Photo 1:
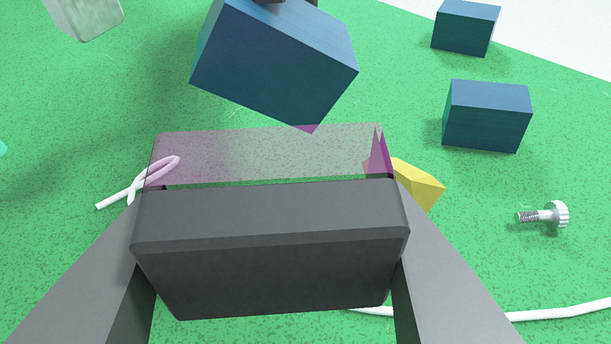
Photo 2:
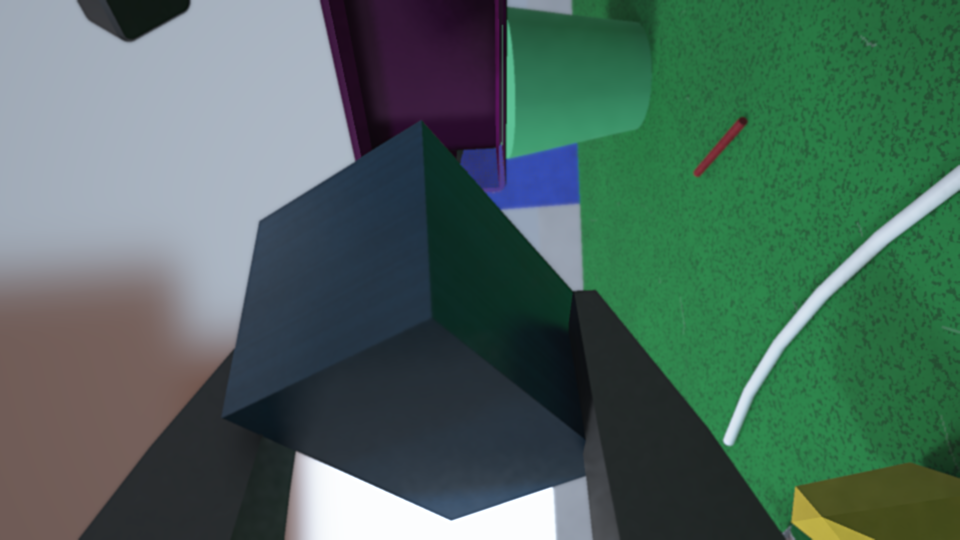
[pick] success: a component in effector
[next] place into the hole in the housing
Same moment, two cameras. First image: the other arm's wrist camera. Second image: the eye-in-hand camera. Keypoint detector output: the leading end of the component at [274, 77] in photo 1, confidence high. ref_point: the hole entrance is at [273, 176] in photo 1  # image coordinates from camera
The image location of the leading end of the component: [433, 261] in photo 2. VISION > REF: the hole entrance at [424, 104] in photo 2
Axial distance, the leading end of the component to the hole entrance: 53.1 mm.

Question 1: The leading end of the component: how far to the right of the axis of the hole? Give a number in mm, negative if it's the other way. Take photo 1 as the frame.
1.1
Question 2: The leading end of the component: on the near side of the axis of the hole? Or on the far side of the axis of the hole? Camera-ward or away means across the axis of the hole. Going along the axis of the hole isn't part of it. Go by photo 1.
far side
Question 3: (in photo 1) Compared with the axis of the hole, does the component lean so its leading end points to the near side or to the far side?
near side
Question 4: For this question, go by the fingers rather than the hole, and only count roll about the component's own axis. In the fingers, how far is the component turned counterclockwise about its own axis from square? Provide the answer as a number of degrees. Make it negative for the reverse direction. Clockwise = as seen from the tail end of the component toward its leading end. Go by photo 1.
31
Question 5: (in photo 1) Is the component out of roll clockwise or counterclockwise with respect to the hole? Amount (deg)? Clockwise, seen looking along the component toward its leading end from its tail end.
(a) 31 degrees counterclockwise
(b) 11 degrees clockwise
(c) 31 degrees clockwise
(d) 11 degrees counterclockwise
a
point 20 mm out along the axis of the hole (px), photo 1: [272, 131]
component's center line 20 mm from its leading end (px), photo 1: [273, 51]
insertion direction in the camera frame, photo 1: [0.07, 0.76, -0.64]
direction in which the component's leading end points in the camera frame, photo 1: [0.07, 0.73, -0.68]
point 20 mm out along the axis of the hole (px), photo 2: [423, 154]
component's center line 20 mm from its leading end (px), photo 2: [437, 341]
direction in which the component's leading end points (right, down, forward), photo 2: [-0.09, -0.76, 0.65]
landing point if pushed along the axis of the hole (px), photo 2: [434, 107]
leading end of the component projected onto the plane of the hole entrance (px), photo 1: [277, 180]
